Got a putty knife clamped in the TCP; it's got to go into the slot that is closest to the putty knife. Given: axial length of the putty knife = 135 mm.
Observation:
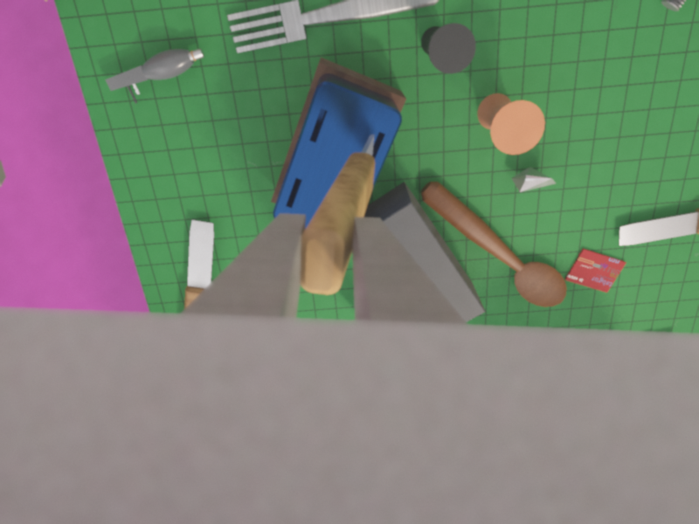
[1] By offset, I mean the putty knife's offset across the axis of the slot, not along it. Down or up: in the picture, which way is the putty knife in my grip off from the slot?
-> up

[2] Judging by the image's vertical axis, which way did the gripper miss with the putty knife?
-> Up

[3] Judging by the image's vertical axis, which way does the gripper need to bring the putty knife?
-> Down

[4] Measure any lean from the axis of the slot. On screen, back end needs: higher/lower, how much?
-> Lower, 3°

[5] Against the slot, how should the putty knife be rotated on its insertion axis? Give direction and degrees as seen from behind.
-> Clockwise 17°

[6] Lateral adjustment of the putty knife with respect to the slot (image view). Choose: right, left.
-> Right

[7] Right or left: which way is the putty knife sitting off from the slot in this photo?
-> left

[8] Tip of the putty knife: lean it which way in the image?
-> Left

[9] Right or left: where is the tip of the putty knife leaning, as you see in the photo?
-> right
